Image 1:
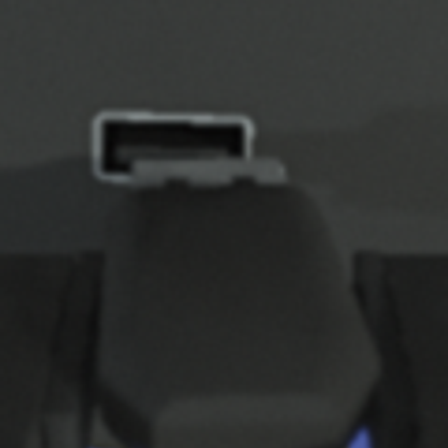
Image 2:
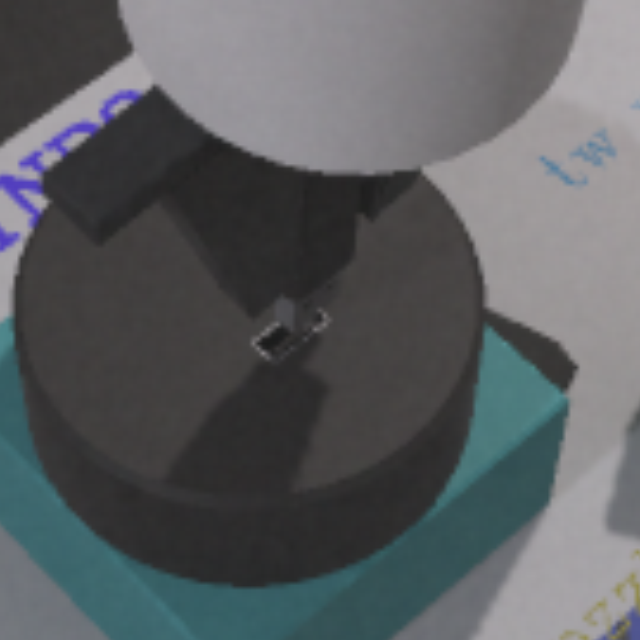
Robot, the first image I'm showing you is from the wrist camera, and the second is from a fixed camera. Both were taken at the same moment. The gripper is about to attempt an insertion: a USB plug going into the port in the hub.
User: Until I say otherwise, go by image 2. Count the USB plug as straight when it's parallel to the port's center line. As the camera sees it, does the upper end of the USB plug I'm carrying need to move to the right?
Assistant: No
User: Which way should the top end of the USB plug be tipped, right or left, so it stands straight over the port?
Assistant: It should be tipped left.
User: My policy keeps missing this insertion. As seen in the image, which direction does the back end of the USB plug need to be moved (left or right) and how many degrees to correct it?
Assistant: Left, 2 degrees
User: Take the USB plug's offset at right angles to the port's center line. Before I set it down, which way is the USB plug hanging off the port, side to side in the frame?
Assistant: Right
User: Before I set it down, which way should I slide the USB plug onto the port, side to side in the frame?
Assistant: Left
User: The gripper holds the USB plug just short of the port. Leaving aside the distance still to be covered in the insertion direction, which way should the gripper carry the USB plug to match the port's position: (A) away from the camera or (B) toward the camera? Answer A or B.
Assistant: B
